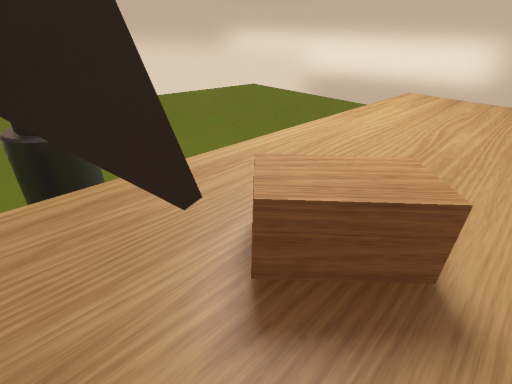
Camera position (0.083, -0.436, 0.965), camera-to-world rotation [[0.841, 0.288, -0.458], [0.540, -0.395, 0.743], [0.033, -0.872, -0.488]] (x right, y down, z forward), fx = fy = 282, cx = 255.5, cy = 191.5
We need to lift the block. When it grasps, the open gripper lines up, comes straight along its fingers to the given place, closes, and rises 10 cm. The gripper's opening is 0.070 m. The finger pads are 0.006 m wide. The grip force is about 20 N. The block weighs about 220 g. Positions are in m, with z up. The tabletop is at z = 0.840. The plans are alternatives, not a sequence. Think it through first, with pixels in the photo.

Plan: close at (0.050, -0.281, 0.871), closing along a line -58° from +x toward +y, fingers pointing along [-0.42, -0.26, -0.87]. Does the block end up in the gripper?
Open fingertips: (357, 245) and (328, 183)
Their height above the table: 0.031 m
Way in: clear.
The fingers overlap it by 0.029 m from their tips.
Width at the pads: 0.060 m
Once gripped, the pads press on it head-on.
Weight: about 220 g
Center of mass: (338, 213)
The pads can hold that.
Answer: Yes

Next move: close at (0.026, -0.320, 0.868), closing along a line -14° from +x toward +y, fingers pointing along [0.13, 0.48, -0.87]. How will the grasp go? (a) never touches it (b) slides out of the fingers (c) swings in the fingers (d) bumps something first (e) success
Open fingertips: (237, 205) and (328, 263)
Their height above the table: 0.028 m
Way in: clear.
The fingers overlap it by 0.031 m from their tips.
They meet a corner or a slope.
That's too steep for friction to hold.
Answer: b
